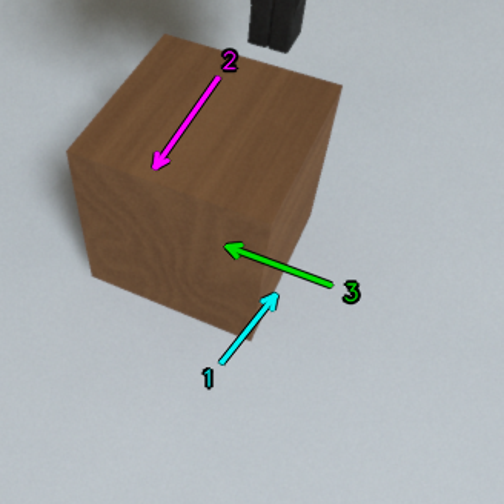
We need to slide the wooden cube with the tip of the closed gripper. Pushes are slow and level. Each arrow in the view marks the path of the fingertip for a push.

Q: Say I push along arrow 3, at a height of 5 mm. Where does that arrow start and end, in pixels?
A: From (330, 285) to (227, 246)

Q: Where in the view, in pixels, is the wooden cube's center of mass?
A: (207, 188)

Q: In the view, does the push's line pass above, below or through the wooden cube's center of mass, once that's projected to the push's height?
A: Through it

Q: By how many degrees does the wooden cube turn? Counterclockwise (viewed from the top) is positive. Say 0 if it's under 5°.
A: 0
